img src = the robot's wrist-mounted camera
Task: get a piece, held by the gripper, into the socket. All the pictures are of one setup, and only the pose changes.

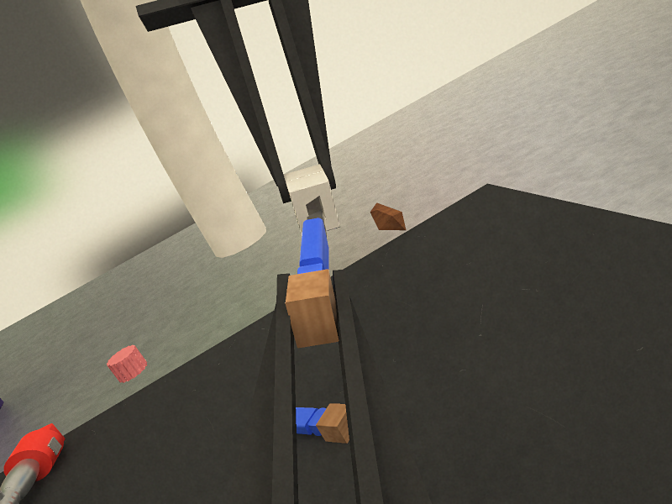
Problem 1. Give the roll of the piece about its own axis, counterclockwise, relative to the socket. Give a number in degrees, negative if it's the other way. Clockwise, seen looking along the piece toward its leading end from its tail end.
-3
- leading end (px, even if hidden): [316, 222]
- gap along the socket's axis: 13 mm

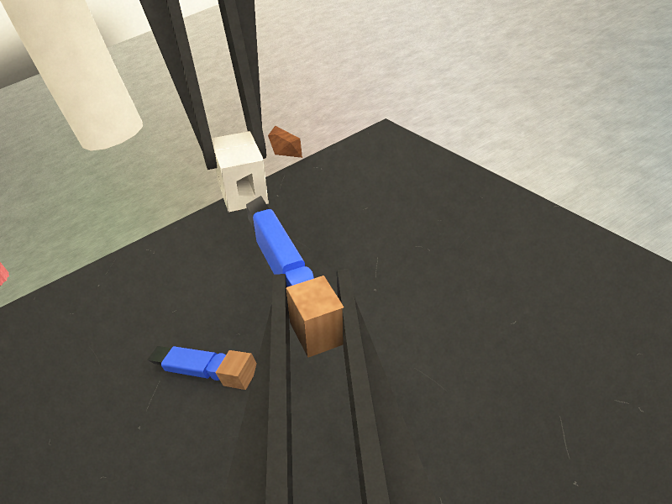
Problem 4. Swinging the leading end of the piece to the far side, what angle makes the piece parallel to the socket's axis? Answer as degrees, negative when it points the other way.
0
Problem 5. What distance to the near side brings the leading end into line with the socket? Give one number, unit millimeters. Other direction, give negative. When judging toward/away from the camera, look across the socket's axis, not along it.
0
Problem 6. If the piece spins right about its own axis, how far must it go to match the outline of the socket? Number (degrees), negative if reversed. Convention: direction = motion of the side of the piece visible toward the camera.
0
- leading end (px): [254, 209]
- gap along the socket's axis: 16 mm

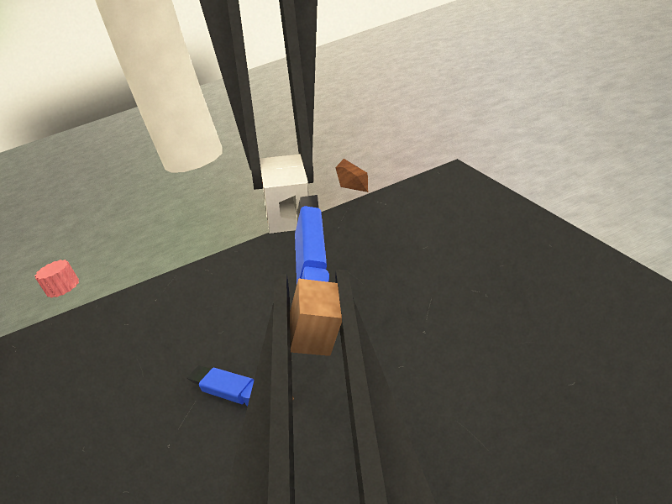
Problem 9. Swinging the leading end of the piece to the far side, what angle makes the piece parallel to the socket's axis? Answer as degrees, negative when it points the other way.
1
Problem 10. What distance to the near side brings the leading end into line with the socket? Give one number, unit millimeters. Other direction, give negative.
-1
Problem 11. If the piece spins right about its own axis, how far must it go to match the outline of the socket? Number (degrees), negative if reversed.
-15
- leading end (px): [306, 204]
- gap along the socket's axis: 2 mm

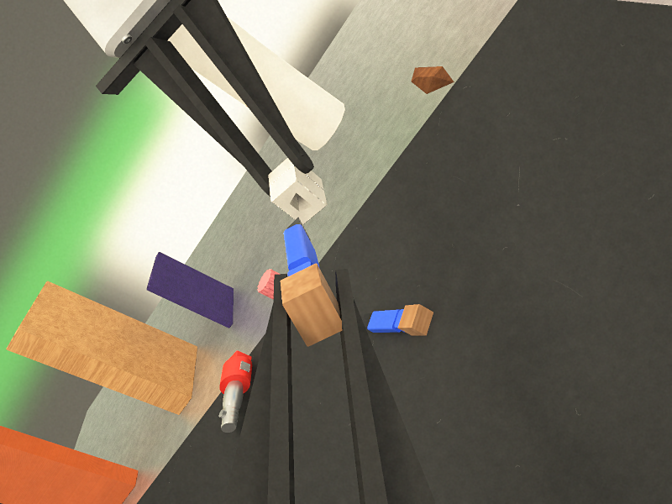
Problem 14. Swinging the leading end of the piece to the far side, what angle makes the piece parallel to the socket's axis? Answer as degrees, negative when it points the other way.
-18
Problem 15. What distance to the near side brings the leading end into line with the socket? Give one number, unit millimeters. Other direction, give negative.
-19
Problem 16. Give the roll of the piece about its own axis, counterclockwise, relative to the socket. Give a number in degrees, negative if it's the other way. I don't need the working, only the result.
-19
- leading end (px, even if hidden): [297, 231]
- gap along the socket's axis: 45 mm

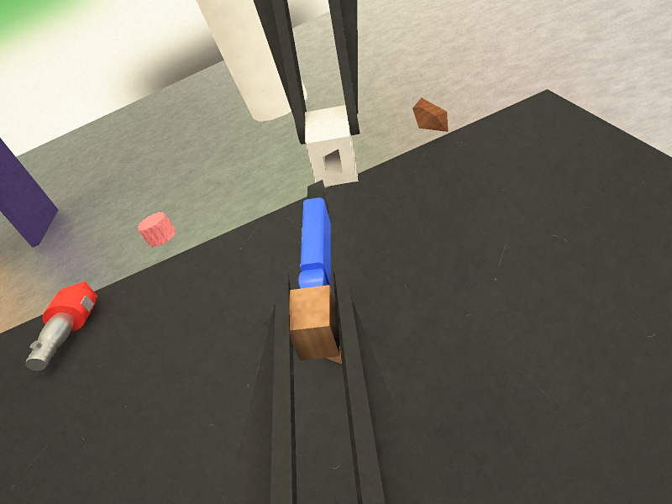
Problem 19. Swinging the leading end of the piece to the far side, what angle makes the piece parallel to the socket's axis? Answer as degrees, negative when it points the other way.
5
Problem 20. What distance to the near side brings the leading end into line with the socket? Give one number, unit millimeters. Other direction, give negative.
5
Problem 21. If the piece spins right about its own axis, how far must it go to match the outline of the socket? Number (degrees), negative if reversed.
1
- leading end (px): [317, 191]
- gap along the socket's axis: 11 mm

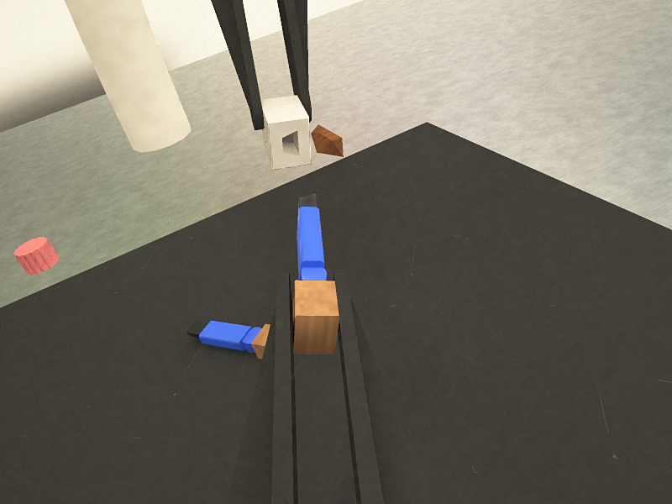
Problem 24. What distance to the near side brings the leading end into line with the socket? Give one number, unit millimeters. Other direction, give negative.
11
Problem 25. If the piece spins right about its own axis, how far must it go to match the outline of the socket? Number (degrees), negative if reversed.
-7
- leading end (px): [306, 204]
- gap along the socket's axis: 29 mm

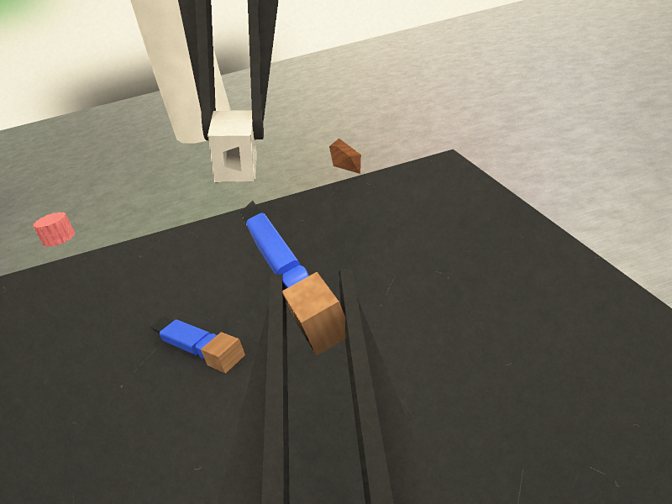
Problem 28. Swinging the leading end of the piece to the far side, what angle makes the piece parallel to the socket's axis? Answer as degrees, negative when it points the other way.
-5
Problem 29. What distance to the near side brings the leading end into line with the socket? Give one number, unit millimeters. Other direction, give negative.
8
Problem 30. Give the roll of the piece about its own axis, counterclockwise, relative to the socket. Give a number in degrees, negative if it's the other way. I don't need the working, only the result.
17
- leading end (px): [250, 214]
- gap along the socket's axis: 27 mm
